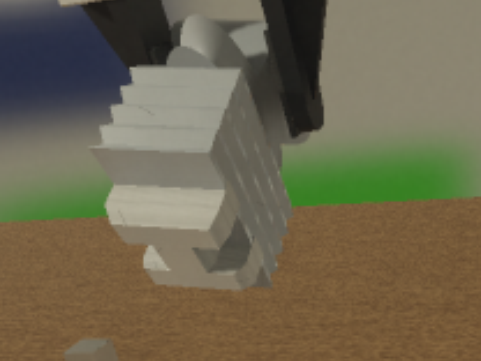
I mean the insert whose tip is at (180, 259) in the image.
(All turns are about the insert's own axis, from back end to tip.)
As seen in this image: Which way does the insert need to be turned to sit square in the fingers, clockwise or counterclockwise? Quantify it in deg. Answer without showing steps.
Counterclockwise, 7°
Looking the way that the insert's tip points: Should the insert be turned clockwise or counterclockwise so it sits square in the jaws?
Clockwise
